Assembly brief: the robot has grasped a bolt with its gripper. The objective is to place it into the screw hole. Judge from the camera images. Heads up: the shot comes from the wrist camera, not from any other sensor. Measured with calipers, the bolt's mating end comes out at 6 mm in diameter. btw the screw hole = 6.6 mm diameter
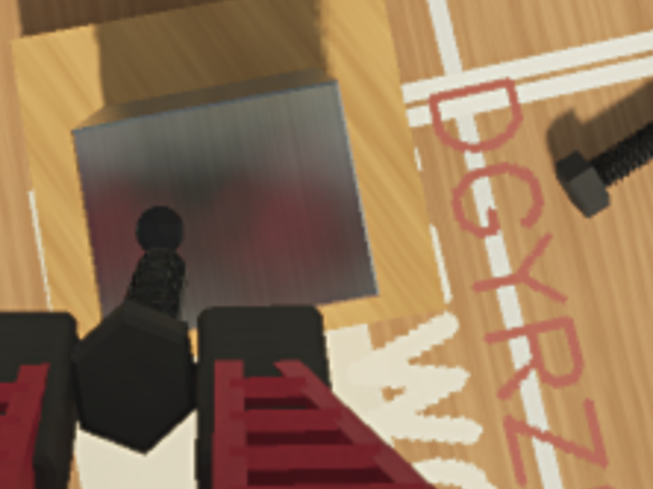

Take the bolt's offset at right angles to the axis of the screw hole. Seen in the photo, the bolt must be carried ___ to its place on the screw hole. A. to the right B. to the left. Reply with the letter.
B
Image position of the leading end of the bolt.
(161, 273)
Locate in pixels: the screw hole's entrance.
(160, 231)
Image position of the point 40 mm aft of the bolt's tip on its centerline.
(136, 369)
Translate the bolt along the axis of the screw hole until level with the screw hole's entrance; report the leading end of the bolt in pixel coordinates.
(172, 230)
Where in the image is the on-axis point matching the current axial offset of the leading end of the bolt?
(146, 275)
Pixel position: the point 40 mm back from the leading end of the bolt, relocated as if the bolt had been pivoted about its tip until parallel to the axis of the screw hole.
(136, 369)
